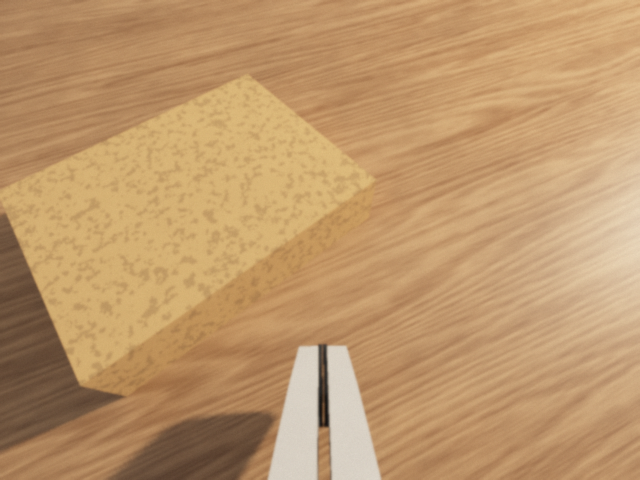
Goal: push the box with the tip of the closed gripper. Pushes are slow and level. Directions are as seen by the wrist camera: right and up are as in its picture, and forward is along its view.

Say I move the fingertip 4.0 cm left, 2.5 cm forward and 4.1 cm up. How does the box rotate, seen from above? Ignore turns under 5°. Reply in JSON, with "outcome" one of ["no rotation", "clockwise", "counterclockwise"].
{"outcome": "no rotation"}
